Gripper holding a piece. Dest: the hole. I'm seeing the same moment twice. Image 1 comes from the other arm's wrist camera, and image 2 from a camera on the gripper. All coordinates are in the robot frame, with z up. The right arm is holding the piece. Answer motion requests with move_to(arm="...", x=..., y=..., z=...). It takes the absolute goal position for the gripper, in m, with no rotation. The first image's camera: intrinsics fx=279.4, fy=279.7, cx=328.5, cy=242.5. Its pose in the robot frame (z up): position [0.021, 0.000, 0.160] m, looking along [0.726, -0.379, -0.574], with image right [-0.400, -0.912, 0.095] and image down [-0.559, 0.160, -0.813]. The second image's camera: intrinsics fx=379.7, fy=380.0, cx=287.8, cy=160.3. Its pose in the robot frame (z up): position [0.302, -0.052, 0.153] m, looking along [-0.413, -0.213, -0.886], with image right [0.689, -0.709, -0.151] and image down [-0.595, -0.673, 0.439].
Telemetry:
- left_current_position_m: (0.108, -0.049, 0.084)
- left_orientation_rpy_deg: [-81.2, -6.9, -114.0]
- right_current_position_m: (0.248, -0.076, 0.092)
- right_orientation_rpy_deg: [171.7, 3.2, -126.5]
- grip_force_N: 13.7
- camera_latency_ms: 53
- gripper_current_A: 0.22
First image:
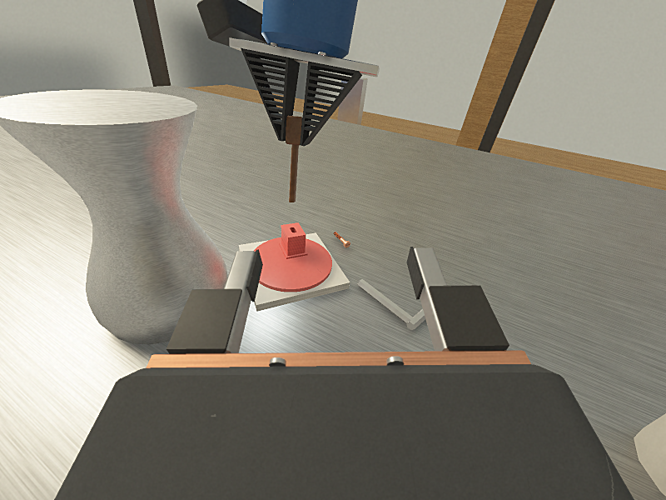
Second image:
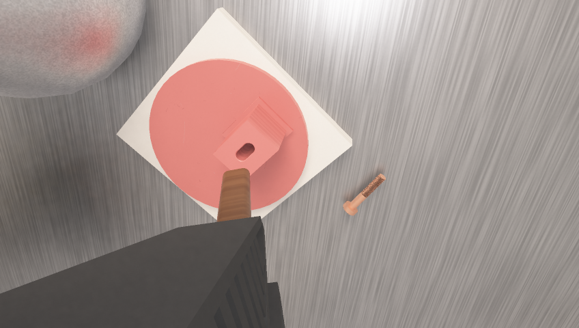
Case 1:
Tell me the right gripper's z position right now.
0.092
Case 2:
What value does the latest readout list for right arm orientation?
[171.7, 3.2, -126.5]
